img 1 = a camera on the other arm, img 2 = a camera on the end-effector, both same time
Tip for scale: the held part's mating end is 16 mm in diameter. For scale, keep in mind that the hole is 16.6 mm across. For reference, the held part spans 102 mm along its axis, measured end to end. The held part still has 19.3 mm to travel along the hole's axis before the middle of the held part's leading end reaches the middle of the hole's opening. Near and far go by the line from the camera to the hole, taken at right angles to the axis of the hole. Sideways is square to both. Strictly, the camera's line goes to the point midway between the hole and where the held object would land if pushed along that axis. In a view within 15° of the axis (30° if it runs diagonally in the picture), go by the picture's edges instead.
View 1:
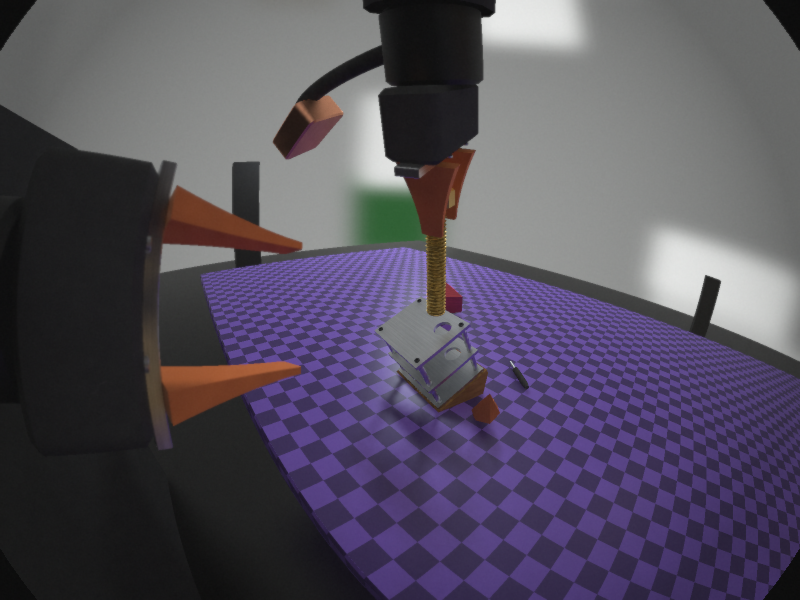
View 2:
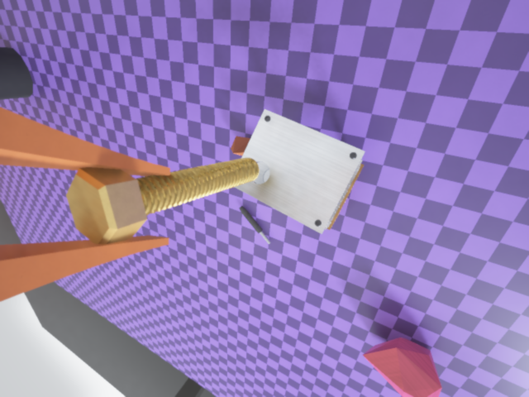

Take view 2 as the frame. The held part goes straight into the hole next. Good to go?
Not yet. Swing the held part's tail end 19 degrees up in the image and 7 degrees toward the camera, pivoting on its leading end. Then slide it straight in.
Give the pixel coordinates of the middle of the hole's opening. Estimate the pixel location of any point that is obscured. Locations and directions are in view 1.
(442, 328)
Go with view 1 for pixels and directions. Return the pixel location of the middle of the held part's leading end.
(435, 312)
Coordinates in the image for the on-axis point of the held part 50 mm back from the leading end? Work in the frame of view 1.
(436, 256)
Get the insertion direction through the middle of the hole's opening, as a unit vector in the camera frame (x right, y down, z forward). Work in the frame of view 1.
[0.37, 0.76, 0.53]
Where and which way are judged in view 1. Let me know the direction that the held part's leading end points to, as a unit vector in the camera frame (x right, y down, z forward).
[0.05, 0.88, 0.47]
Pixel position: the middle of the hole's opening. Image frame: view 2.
(259, 172)
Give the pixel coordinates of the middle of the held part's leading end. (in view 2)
(249, 169)
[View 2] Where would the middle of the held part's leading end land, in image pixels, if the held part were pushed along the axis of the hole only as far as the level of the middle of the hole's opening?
(259, 172)
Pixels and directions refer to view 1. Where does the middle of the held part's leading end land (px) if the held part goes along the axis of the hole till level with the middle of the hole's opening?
(442, 328)
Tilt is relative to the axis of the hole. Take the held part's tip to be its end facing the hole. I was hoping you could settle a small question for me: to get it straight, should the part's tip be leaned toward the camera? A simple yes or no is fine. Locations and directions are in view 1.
No
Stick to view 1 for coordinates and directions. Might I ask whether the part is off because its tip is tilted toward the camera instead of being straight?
Yes
